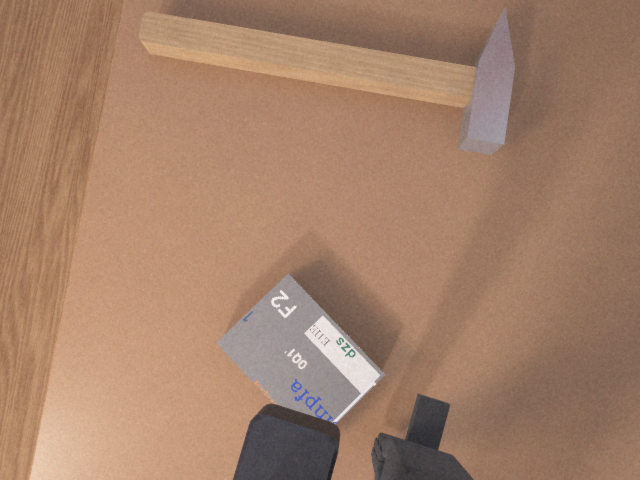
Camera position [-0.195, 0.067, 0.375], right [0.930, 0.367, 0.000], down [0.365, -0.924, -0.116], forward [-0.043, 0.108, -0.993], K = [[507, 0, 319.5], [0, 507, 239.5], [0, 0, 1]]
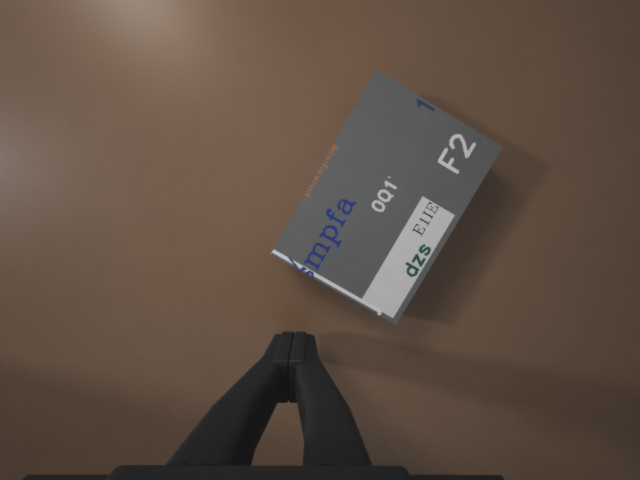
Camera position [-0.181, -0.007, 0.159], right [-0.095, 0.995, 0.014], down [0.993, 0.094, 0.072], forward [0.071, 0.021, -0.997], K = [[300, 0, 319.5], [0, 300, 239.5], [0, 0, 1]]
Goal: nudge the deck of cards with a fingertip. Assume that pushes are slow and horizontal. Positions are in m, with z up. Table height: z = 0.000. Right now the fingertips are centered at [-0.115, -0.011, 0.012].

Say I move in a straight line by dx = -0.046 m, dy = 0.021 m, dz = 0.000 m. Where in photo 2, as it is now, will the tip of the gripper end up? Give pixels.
[345, 262]

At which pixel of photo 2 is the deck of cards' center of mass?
[381, 202]

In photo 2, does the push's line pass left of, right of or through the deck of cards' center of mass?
Through it

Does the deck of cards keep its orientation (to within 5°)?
Yes.

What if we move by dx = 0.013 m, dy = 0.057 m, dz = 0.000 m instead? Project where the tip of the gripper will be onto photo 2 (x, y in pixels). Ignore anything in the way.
[402, 382]

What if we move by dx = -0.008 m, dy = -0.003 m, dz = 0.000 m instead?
[289, 331]
